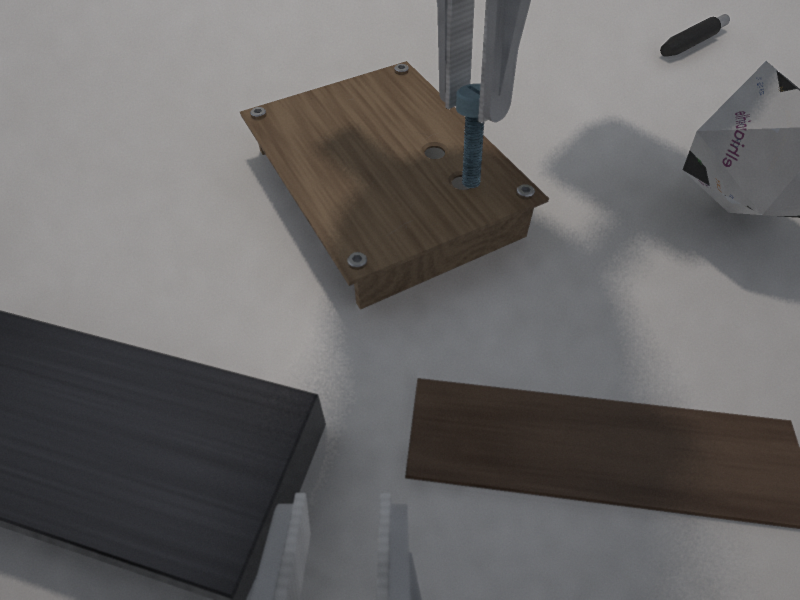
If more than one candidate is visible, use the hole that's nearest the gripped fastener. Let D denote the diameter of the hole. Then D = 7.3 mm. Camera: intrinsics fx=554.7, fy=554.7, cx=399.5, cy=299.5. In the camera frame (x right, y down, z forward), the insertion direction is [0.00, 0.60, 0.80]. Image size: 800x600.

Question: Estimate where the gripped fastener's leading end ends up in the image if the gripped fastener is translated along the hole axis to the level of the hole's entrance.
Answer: (470, 184)
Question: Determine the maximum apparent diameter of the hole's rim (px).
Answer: 22 px
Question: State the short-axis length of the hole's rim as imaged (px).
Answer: 15 px
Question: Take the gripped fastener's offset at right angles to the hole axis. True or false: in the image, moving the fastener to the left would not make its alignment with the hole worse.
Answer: True
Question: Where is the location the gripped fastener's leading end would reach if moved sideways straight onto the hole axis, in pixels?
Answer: (462, 179)
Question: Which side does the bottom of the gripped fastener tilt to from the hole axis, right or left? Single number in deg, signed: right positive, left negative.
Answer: 3.5
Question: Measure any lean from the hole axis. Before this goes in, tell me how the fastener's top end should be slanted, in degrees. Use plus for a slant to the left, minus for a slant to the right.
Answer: -3.5°
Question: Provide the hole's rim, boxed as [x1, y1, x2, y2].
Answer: [451, 173, 473, 187]
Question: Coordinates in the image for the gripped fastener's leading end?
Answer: (471, 183)
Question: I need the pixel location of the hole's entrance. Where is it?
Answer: (462, 180)
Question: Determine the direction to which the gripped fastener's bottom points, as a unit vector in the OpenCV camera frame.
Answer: [0.04, 0.71, 0.70]
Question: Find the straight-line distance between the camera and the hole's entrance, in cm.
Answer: 18.8 cm
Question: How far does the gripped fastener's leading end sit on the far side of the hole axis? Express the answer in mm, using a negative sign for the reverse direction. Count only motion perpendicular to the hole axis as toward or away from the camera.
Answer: -1.8
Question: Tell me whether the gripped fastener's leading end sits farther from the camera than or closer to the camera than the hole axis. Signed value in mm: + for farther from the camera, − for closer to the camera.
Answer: -1.8
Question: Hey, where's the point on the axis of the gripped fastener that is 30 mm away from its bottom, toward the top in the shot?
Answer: (476, 94)
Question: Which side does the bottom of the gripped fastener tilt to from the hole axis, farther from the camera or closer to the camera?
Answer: Closer
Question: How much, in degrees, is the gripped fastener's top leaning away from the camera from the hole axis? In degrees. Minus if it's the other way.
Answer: 8.3
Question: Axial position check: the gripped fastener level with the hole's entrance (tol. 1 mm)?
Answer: Yes
